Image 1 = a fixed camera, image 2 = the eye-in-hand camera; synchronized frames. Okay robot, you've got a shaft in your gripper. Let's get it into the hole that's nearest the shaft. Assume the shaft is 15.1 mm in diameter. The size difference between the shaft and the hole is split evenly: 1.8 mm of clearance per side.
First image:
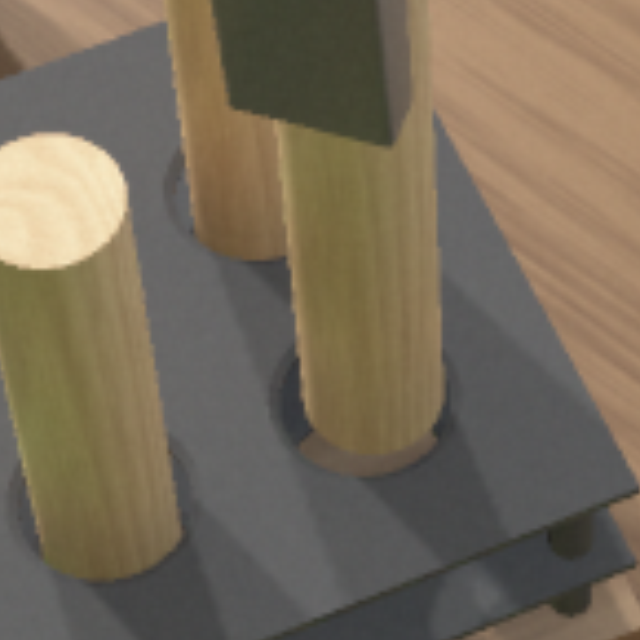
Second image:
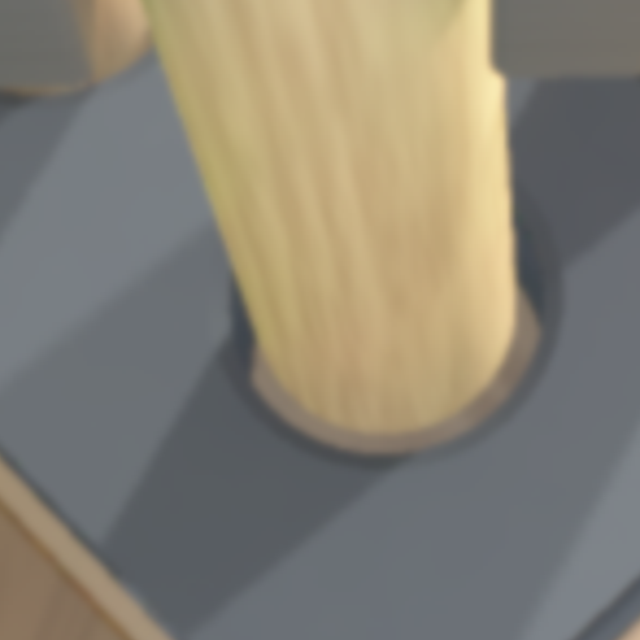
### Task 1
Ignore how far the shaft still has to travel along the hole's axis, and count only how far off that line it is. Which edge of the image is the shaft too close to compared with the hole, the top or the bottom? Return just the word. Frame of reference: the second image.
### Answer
bottom

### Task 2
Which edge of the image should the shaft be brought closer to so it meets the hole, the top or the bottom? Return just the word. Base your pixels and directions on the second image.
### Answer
top
